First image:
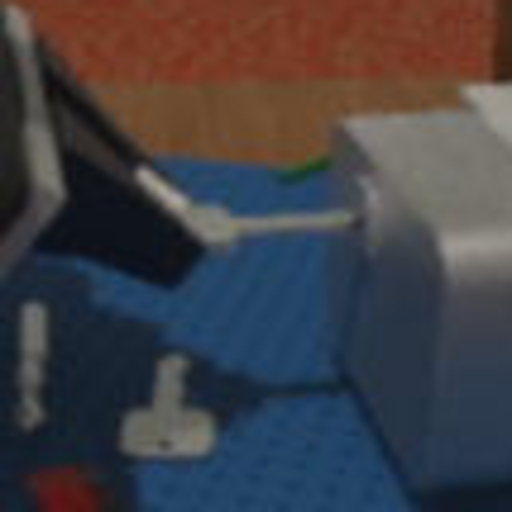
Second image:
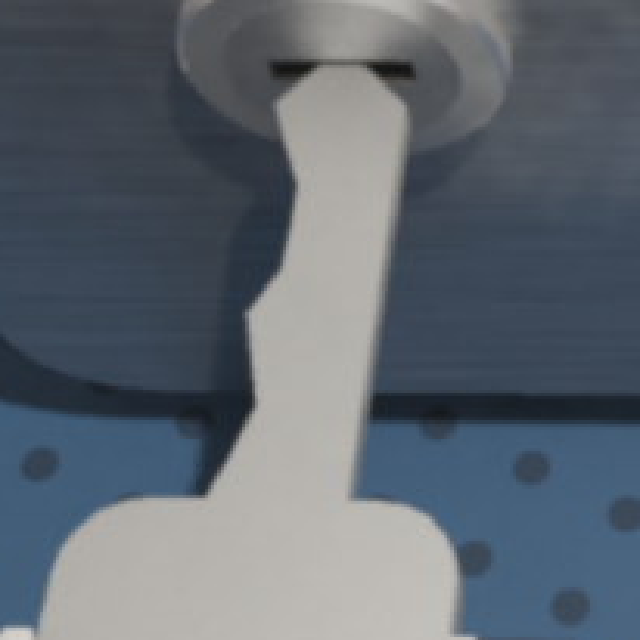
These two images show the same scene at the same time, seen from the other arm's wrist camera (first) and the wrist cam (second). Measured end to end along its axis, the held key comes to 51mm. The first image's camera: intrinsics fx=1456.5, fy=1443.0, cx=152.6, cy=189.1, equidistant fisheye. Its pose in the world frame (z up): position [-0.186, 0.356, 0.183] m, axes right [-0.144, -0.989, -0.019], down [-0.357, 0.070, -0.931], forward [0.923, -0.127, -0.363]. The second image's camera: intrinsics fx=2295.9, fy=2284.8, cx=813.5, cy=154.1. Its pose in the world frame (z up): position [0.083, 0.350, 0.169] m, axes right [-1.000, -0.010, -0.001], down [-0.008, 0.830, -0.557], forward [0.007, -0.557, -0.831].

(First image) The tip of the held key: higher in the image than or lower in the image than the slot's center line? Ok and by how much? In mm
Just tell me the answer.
0.1 mm lower
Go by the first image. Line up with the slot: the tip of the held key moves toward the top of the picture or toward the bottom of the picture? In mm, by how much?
0.1 mm up
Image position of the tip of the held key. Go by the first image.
(357, 218)
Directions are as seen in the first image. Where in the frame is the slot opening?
(357, 218)
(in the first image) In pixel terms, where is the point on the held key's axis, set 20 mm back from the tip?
(272, 224)
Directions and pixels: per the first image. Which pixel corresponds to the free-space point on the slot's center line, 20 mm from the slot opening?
(273, 224)
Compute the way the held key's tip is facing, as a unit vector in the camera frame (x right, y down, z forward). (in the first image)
[0.99, -0.07, 0.12]
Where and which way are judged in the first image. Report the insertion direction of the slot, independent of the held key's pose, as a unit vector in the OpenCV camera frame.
[0.99, -0.07, 0.13]
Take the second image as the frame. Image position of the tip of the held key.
(345, 73)
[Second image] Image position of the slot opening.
(342, 71)
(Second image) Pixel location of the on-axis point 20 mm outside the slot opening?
(298, 356)
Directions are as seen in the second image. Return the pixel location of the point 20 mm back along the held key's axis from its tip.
(297, 359)
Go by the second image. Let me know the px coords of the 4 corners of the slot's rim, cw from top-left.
(266, 59), (412, 60), (417, 82), (274, 81)
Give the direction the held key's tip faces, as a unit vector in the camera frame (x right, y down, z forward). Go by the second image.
[0.02, -0.83, 0.56]
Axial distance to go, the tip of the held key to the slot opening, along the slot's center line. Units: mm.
0.2 mm
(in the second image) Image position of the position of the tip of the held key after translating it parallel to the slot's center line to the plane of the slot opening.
(345, 71)
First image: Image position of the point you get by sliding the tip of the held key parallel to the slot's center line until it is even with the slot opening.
(357, 218)
